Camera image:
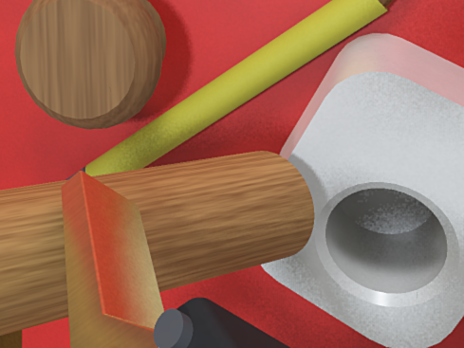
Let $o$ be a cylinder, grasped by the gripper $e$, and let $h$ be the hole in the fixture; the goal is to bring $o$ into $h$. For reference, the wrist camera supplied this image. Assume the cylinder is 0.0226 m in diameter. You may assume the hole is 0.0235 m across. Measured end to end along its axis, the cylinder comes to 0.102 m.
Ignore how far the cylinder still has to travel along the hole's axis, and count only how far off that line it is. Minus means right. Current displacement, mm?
22.5 mm
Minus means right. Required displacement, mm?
-22.5 mm
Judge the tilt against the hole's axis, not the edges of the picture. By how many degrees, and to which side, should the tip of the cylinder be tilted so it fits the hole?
31.9° to the left
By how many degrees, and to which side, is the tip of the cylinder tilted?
31.9° to the right
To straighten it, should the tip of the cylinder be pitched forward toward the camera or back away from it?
The tip should be pitched forward toward the camera.
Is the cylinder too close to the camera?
Yes.
